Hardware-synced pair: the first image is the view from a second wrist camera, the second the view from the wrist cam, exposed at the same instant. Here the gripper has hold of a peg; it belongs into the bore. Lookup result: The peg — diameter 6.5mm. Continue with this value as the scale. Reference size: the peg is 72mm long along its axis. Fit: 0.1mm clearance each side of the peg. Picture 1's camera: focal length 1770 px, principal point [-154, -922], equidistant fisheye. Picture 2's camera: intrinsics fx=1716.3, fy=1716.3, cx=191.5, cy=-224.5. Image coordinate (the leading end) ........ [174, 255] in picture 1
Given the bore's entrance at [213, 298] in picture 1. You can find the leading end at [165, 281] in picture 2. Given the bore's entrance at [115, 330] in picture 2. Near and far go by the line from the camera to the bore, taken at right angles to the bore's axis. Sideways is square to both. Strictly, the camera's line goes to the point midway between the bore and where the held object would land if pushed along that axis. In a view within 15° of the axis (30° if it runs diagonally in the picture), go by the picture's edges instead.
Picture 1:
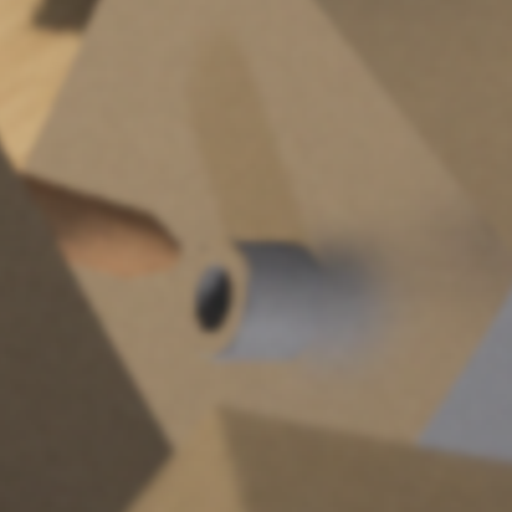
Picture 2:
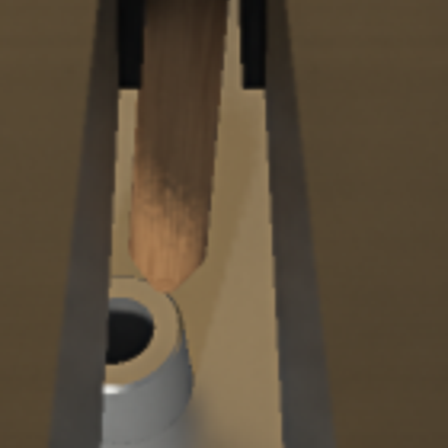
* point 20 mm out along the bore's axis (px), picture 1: [11, 285]
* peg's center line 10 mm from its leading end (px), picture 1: [77, 227]
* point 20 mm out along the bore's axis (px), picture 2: [81, 177]
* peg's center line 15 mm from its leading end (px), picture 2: [175, 147]
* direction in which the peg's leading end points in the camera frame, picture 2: [-0.06, 0.86, 0.51]
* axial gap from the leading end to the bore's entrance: 6 mm
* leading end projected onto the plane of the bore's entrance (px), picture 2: [173, 326]
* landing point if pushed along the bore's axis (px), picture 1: [235, 259]
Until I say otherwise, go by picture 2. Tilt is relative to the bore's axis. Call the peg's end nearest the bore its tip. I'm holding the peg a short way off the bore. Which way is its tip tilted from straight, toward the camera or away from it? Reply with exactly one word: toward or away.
toward
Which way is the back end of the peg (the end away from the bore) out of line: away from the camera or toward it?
Away from the camera
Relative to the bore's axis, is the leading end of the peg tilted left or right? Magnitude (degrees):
left, 10.5°
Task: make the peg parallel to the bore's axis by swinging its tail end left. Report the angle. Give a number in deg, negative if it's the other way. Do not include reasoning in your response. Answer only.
10.5
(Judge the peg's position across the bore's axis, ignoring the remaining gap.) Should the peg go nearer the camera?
No
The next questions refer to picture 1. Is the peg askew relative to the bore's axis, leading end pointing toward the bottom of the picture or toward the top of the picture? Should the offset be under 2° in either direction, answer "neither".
down
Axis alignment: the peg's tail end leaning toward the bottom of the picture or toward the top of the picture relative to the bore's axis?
up
